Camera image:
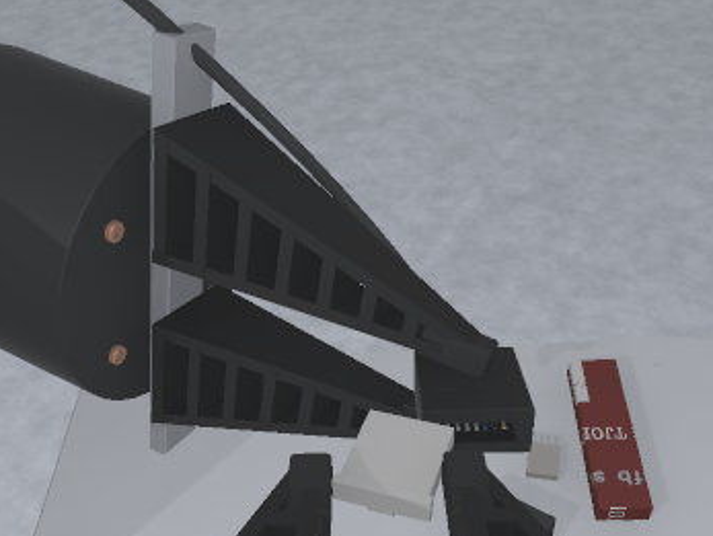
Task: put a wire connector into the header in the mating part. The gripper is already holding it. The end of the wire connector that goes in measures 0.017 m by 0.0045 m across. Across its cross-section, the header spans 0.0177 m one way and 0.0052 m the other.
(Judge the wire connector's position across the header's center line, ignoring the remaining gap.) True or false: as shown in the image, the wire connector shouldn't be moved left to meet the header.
True

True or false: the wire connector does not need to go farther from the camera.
False

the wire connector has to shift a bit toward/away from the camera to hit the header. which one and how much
away, 12 mm

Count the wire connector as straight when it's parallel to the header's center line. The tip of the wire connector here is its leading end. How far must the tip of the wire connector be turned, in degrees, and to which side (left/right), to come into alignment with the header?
22 degrees, left

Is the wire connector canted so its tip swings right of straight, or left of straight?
Right

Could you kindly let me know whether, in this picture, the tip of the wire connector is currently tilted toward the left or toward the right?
The tip is tilted toward the right.

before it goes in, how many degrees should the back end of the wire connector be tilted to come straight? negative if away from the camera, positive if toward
+9°

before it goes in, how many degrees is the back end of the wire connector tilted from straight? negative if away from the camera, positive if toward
-9°
